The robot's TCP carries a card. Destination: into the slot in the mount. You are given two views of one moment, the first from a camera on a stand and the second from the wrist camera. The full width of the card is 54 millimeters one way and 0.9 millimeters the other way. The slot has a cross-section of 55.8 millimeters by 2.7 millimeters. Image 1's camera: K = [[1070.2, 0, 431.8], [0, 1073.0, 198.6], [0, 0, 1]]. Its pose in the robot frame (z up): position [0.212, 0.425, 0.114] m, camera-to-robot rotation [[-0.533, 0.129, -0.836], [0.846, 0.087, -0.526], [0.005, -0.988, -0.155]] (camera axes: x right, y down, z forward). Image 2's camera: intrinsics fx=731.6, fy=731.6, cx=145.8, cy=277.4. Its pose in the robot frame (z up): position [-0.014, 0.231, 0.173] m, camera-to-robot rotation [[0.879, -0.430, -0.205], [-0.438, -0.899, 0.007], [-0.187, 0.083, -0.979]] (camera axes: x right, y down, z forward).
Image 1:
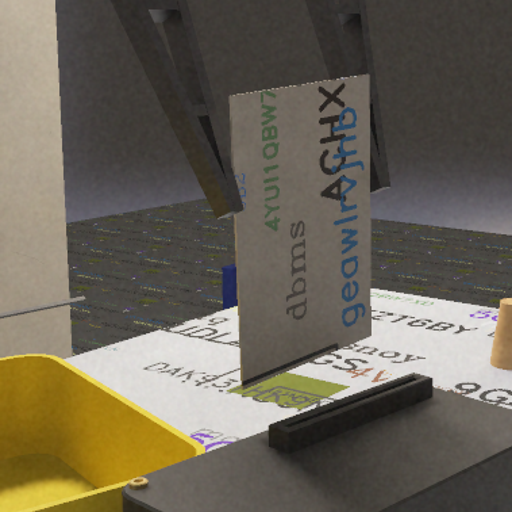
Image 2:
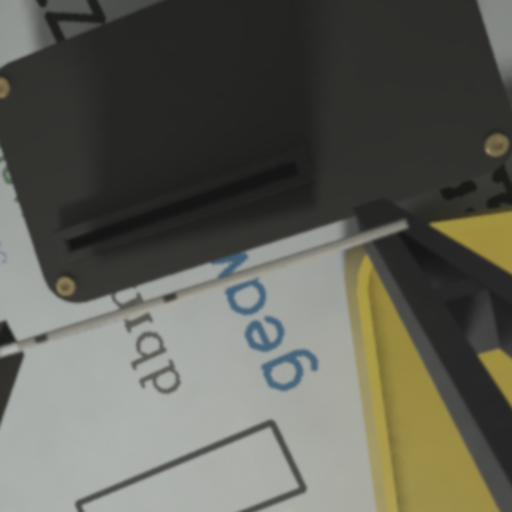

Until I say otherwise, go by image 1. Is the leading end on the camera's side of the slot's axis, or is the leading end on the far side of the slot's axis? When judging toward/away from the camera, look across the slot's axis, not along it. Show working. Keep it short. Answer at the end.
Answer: Leading end at (310, 361), slot at (355, 399)
Gap along the axis ≈ 7.3 mm
Pushed straight in, it lands at (310, 384)
Its miss has a component of 16.0 px away from the camera
Scale that way ≈ 1.09 px/mm
Offset = 16.0 / 1.09 = 14.7 mm
So: Far side
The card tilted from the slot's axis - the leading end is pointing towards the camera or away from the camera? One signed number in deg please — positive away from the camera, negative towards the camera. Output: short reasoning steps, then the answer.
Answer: If it were straight, the card would be seen about 73° from end-on
It's seen about 66° from end-on
Its rear end leans 73 - 66 = 7° towards the camera, so its leading end points away from the camera
So: 7
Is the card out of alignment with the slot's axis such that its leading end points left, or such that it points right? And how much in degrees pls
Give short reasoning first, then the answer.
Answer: Leading end at (310, 361)
50 mm back along its center line: (306, 205)
If it were straight, that would be at (308, 201)
The difference has a component of 1.2 px left
At about 3.37 px/mm, that's 1.2 / 3.37 = 0.4 mm
Its rear end leans asin(0.4 / 50) = 0° that way
So: 0 deg
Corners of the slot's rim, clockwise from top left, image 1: (282, 423), (414, 375), (420, 377), (289, 426)
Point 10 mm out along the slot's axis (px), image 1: (355, 366)
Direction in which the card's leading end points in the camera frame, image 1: [-0.01, 0.97, 0.26]
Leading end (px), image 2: (200, 293)
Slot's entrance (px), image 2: (178, 207)
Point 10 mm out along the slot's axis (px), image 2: (172, 206)
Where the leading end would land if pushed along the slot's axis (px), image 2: (203, 290)
